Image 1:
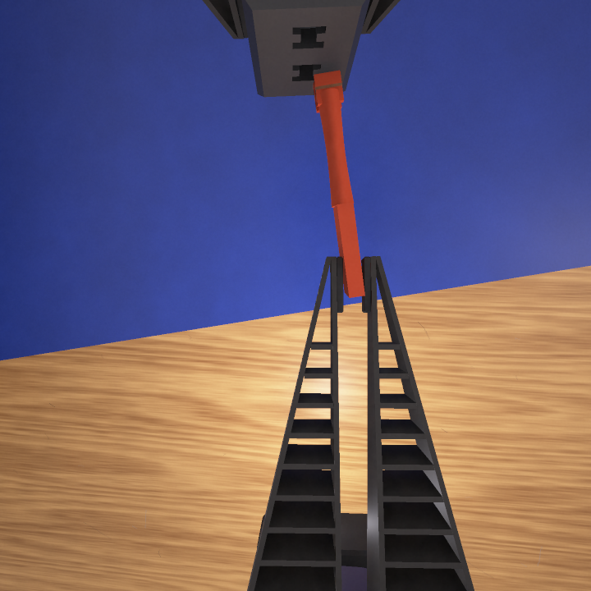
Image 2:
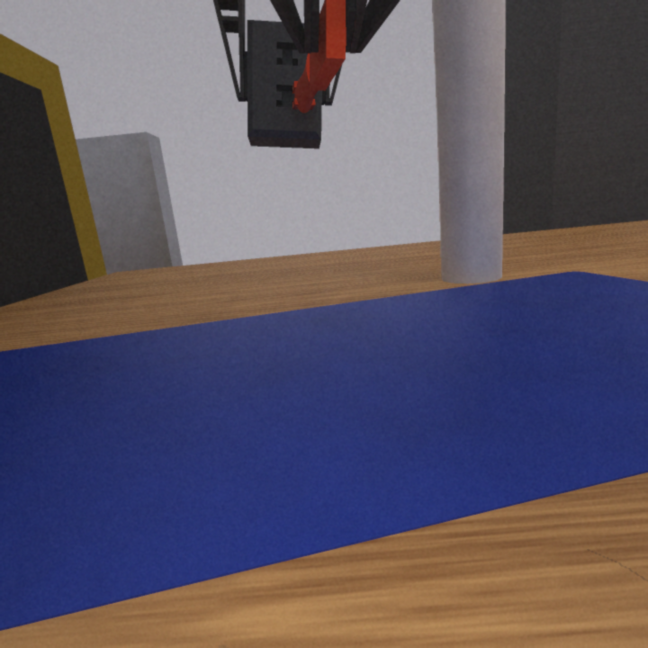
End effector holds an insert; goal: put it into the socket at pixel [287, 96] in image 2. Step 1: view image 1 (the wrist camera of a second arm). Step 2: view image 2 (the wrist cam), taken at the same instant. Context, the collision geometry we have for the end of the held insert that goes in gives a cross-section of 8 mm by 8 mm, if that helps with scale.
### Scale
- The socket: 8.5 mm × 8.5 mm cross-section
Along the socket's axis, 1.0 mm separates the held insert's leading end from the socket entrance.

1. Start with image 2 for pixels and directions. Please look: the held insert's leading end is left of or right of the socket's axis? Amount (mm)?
6 mm right
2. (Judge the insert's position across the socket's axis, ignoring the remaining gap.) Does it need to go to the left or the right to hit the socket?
left
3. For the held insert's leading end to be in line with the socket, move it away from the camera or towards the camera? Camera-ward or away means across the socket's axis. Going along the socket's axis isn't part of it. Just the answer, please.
Away
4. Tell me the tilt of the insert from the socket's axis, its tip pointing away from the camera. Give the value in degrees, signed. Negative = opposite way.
7
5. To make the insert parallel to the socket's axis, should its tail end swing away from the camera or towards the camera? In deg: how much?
7 degrees away
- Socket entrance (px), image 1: [306, 73]
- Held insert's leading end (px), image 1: [326, 77]
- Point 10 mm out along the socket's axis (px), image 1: [307, 106]
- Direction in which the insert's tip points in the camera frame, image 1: [-0.15, -0.98, -0.14]
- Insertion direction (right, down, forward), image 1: [-0.05, -1.00, -0.01]
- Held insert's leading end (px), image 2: [302, 98]
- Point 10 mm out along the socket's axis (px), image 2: [286, 85]
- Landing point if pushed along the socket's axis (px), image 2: [302, 99]
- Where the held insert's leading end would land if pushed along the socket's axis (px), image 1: [325, 74]
